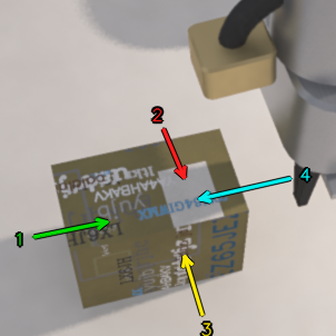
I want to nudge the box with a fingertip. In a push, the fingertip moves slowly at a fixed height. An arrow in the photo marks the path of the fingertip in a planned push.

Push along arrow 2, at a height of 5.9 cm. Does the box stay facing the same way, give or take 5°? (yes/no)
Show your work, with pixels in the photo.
The push goes from (163, 129) to (184, 177).
In the photo, it goes mostly down.
The center of mass is at (150, 220). Projected to the push's height, it's at (149, 203).
The push's line passes right of the center of mass.
Pushing down, right of the center of mass, turns it clockwise.
Answer: no
